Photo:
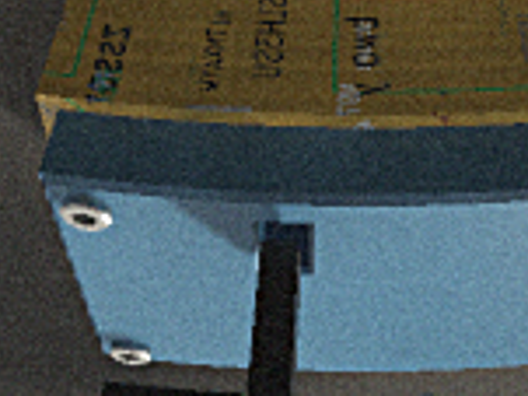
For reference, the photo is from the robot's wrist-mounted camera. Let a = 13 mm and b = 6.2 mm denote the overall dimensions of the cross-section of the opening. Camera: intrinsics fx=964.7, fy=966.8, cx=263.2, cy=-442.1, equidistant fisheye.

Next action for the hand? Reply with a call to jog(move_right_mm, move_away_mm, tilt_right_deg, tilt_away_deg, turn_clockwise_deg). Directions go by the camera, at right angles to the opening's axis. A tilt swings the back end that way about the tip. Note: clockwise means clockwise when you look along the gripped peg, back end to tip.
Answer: jog(0.2, 0.4, 0, 1, 1)

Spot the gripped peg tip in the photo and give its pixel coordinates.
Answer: (281, 258)

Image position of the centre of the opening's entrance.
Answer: (284, 249)

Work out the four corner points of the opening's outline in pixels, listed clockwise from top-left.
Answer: (257, 223), (309, 225), (308, 272), (260, 271)

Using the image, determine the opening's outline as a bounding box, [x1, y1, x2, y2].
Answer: [257, 223, 309, 272]

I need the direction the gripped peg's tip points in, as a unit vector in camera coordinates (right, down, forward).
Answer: [0.07, -0.32, 0.94]

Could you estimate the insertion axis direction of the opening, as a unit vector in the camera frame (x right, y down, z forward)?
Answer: [0.07, -0.33, 0.94]

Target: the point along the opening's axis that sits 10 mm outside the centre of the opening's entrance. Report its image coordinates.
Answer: (279, 315)

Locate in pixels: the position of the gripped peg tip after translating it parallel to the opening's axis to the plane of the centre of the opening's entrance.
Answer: (282, 247)
